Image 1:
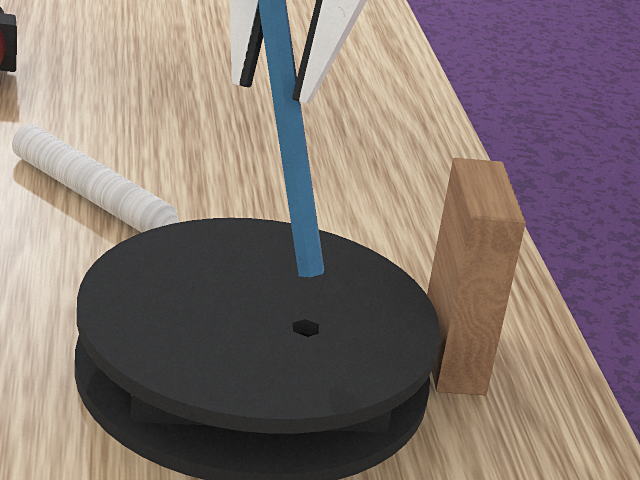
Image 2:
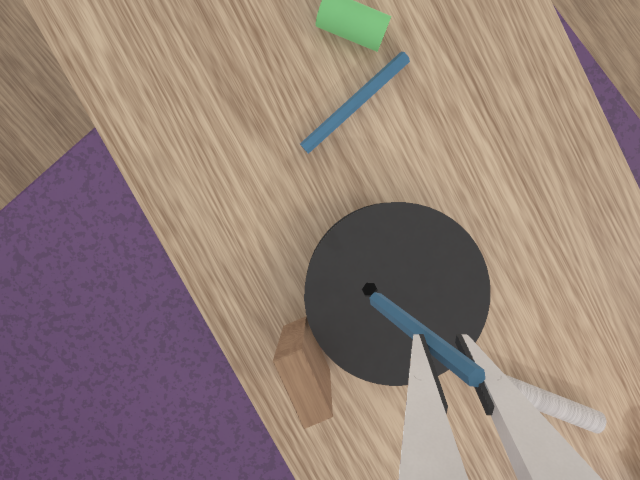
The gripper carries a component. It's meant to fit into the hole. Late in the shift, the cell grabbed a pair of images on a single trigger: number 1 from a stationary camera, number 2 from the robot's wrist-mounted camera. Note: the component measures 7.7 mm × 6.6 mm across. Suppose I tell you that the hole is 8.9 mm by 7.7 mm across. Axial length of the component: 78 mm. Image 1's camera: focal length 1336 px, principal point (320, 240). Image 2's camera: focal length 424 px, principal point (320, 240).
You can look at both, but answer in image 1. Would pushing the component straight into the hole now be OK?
Not yet. Swing the component's tail end 16° right and 14° toward the camera, pivoting on its tip. Twist it 12° counterclockwise, as seen from its tail end. Move the component 0.7 mm right and 1.6 mm toward the camera. Then push it straight in.
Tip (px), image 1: (311, 273)
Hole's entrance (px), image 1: (306, 327)
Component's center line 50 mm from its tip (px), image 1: (285, 93)
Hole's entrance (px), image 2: (369, 289)
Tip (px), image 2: (375, 298)
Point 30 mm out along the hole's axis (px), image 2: (377, 302)
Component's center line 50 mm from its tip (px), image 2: (431, 342)
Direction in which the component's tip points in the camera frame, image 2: [-0.32, -0.22, 0.92]
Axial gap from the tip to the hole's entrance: 17.0 mm
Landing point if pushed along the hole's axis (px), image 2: (371, 292)
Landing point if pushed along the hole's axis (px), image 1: (304, 324)

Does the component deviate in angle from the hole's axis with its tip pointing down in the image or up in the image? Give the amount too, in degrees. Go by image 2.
Up, 8°
